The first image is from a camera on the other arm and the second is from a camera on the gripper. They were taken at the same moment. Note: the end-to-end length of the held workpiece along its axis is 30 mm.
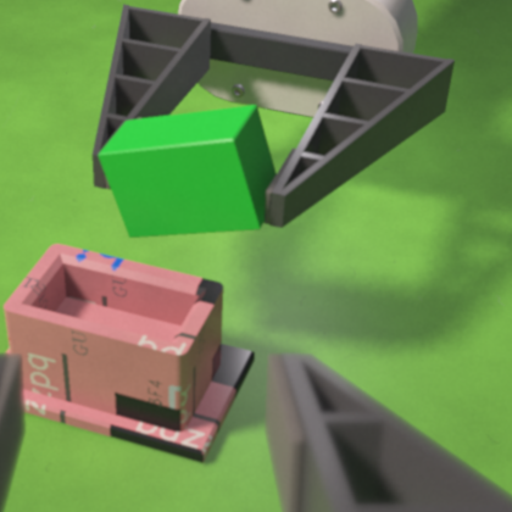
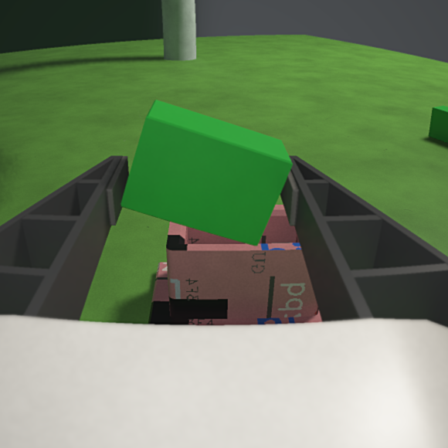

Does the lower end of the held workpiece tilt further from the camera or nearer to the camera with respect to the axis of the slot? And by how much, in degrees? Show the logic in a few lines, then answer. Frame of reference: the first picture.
If it were straight, the held workpiece would be seen about 55° from end-on
It's seen about 63° from end-on
Its upper end leans 63 - 55 = 8° further from the camera, so its lower end points nearer to the camera
Answer: nearer, 8°

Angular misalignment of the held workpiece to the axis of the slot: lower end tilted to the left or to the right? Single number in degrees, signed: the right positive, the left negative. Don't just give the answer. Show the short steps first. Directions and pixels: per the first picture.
Lower end at [205, 216]
30 mm back along its center line: [176, 130]
If it were straight, that would be at [206, 131]
The difference has a component of 29.9 px to the left
At about 3.39 px/mm, that's 29.9 / 3.39 = 8.8 mm
Its upper end leans asin(8.8 / 30) = 17° that way, so its lower end points to the right
Answer: 17

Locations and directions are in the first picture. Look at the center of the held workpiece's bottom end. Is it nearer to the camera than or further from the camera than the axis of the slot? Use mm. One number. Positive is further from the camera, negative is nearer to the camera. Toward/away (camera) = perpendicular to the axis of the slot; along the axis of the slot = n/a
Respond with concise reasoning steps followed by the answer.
The first picture: lower end at [205, 216], slot at [114, 296]
The second picture: lower end at [190, 212], slot at [245, 225]
Let g be the gap along the axis, d the offset away from the first picture's camera, and s the offset to the right in the first picture
s ≈ 28.5 mm
In the first picture it looks 23.6 mm out along the axis: 0.78 g + 0.63 d - 0.03 s = 23.6
In the second picture it looks 3.6 mm out along the axis: 0.87 g - 0.43 d - 0.22 s = 3.6
Solving: g = 18.9 mm, d = 15.4 mm
Answer: 15.4

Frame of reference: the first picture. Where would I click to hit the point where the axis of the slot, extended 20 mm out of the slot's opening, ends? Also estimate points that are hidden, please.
[112, 244]

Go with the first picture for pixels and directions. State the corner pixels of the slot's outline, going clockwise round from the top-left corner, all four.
[62, 258], [199, 290], [171, 337], [29, 301]

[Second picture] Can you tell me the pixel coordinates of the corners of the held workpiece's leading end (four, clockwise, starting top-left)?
[132, 181], [250, 216], [255, 246], [121, 206]

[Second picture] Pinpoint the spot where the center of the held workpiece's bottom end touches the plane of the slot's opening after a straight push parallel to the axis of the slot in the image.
[191, 260]

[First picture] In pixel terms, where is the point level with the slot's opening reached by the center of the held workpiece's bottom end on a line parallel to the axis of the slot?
[204, 264]
